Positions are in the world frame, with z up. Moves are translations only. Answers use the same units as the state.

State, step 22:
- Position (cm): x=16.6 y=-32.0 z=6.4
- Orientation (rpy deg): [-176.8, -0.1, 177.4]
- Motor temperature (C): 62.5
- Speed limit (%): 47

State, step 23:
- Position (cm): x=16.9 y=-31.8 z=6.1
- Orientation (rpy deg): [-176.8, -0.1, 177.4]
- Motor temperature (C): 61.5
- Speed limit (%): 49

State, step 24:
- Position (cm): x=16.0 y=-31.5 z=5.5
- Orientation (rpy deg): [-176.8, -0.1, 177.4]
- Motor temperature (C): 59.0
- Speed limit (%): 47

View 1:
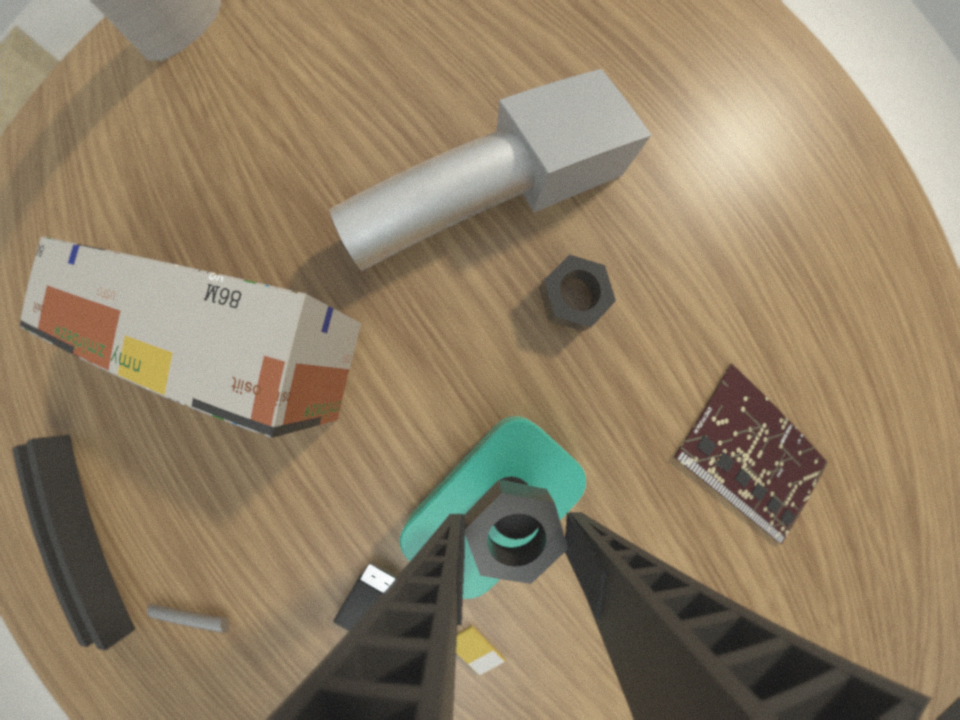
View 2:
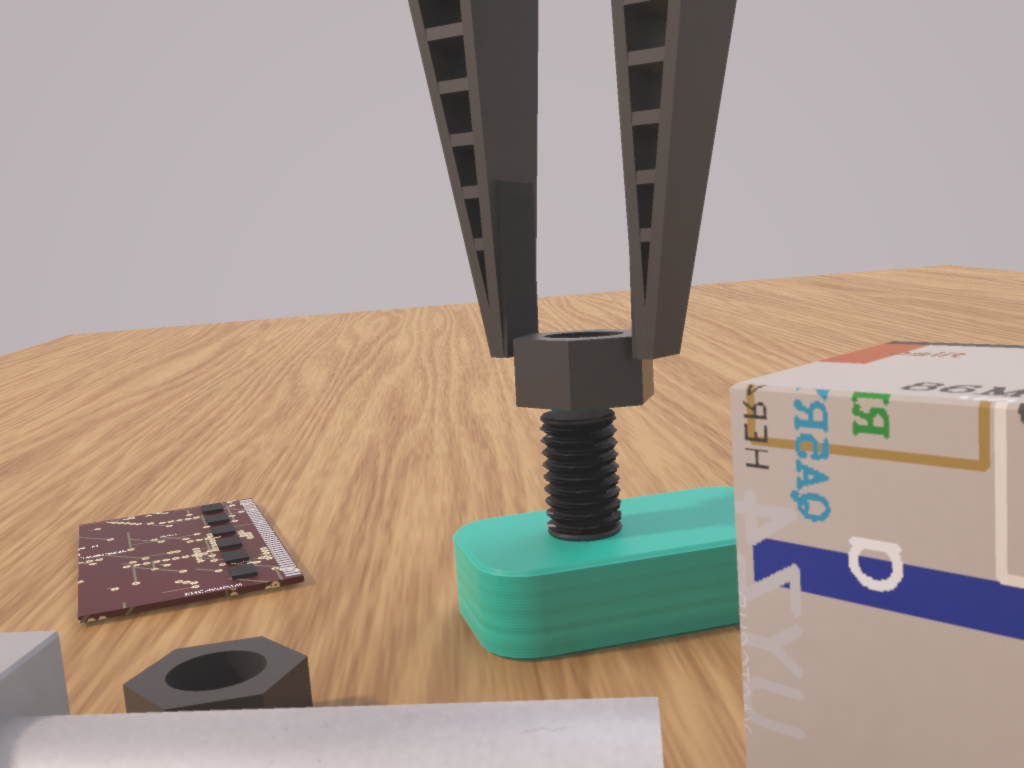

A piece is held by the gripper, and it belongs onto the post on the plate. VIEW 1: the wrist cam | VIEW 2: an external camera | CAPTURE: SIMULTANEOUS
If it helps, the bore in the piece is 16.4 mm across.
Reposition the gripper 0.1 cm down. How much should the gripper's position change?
x=0.0 y=0.0 z=-0.1
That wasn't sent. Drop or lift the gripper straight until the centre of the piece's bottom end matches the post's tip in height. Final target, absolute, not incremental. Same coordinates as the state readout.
x=16.0 y=-31.5 z=5.3
